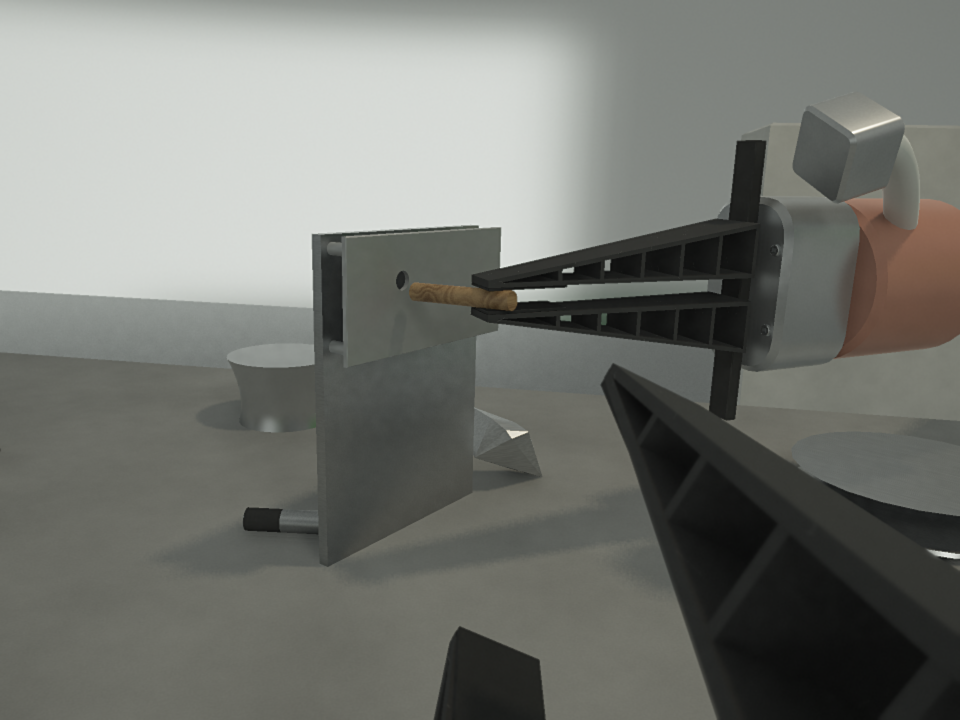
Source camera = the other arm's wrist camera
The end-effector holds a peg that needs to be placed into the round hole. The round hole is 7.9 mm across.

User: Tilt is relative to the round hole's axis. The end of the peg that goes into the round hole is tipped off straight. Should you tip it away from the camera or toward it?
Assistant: away
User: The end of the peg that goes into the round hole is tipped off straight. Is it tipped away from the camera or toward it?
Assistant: toward
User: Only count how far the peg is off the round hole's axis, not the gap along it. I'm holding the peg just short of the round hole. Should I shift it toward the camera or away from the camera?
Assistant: I should shift it toward the camera.
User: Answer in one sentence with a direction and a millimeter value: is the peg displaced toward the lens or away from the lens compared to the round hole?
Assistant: It is displaced 3 mm away from the lens.
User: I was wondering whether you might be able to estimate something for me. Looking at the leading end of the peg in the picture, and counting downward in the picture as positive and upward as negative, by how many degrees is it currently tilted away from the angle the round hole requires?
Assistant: +2°
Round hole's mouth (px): (402, 280)
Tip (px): (414, 291)
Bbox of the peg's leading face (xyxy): [409, 282, 420, 300]
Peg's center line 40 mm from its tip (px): (498, 299)
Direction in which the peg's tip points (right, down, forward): [-0.83, -0.13, 0.54]
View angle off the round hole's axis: 49°
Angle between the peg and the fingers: 58°
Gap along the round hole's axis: 5 mm
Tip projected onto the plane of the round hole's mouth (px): (405, 290)
